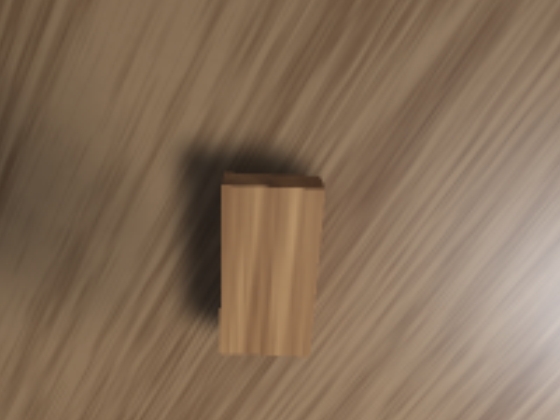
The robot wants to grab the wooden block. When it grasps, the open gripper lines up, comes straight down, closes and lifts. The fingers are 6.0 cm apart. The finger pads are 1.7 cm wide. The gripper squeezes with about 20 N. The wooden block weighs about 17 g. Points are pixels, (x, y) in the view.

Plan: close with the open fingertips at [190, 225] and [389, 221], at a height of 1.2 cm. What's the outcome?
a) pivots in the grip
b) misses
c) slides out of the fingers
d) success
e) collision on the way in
d
